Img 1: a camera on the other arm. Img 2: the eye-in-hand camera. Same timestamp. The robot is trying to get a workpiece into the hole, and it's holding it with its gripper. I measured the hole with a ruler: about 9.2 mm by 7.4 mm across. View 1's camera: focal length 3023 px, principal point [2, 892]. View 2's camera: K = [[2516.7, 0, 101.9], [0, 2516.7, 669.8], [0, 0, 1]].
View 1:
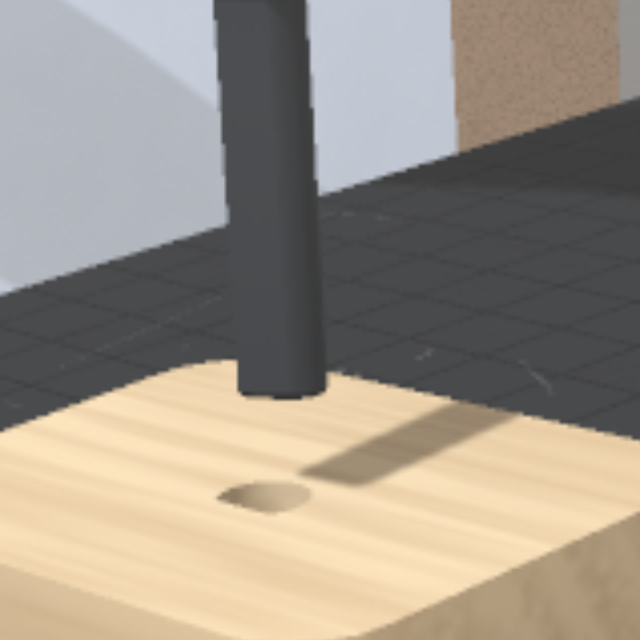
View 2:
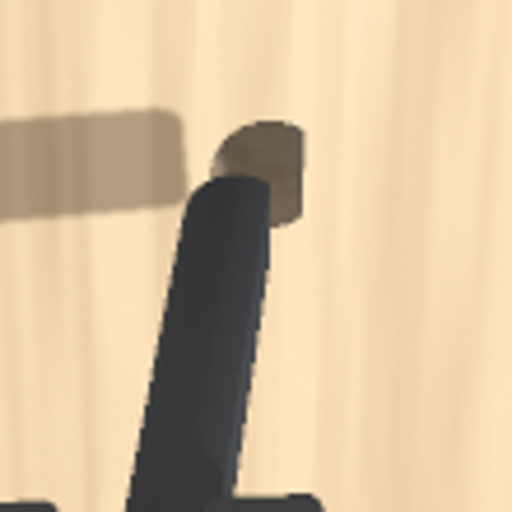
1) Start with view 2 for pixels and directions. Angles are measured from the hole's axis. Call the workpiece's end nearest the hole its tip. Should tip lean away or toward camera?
away

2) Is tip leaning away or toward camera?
toward

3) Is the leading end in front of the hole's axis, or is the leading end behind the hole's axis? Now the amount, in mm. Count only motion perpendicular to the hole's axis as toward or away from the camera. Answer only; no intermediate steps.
1.2 mm in front

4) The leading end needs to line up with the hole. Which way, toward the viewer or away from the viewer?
away
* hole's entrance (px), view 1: [263, 498]
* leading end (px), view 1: [283, 396]
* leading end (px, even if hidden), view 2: [239, 218]
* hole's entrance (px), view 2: [268, 175]
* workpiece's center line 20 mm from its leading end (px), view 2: [212, 377]
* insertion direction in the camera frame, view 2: [0.00, -0.59, 0.81]
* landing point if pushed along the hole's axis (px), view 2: [233, 165]
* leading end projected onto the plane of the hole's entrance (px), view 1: [290, 491]
